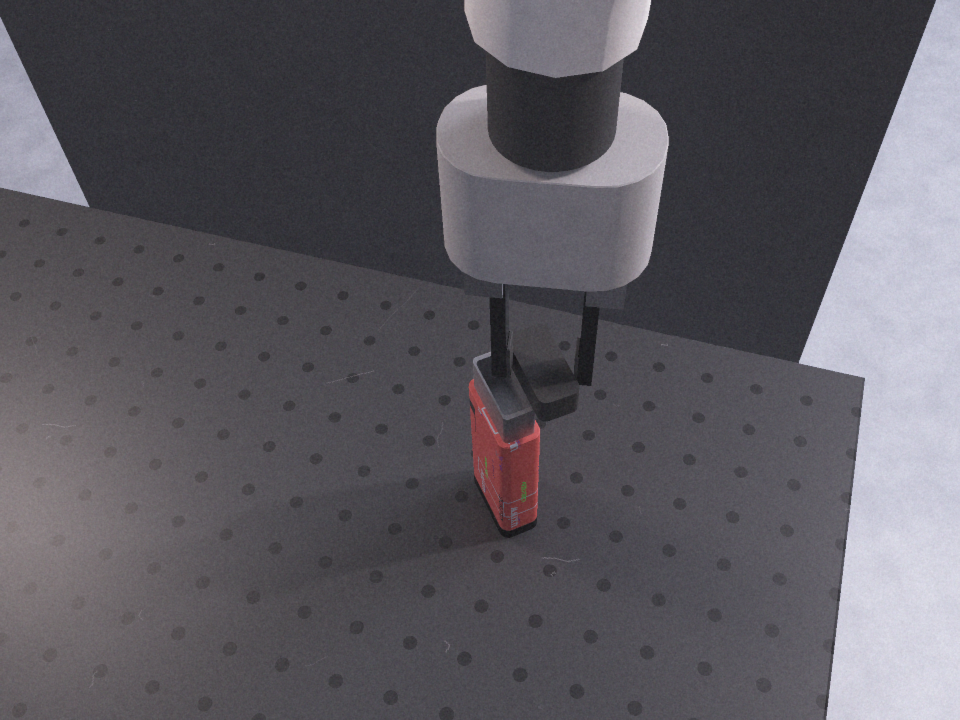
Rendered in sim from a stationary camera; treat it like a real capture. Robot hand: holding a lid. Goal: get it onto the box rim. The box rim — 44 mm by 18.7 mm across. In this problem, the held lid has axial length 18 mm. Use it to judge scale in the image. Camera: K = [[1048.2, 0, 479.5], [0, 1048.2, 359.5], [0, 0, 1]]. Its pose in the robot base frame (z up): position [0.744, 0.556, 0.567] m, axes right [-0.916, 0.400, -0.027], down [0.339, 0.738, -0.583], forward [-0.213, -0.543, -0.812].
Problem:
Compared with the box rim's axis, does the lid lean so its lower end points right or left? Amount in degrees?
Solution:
0 deg
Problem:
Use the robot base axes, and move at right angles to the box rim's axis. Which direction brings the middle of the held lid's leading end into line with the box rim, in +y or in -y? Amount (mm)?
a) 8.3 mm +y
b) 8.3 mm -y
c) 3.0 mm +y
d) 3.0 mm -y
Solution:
b
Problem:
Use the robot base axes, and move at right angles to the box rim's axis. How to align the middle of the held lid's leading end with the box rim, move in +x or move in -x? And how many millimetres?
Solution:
+x, 18.8 mm
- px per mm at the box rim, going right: 1.9
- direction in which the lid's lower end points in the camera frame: [0.03, 0.58, 0.81]
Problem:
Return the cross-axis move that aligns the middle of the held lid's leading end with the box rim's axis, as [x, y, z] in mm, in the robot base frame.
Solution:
[18.8, -8.3, 0.0]
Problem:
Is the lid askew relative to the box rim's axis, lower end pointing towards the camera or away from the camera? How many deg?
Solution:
0 deg
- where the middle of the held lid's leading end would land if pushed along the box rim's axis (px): [542, 383]
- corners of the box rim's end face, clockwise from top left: [471, 358], [502, 347], [537, 408], [504, 421]
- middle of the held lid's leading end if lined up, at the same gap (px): [503, 382]
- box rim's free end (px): [503, 383]
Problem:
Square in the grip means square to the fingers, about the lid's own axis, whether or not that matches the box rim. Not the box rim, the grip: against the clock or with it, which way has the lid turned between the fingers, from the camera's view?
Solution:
against
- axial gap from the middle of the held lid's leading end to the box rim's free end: 1.2 mm
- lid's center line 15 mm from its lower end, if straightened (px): [542, 365]
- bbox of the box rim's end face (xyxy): [471, 347, 537, 421]
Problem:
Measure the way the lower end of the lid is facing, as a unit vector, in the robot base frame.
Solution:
[0.00, 0.00, -1.00]
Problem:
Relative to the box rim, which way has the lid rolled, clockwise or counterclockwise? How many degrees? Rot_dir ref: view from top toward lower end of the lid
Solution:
clockwise, 2 deg
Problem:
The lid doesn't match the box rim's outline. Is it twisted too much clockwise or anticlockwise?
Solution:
clockwise
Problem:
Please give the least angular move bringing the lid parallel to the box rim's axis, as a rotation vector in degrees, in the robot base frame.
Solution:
[0, 0, 0]
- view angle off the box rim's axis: 34 deg
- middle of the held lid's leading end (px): [542, 381]
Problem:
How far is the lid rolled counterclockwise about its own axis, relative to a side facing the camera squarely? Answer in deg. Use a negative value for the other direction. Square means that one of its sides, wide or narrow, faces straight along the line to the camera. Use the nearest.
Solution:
26
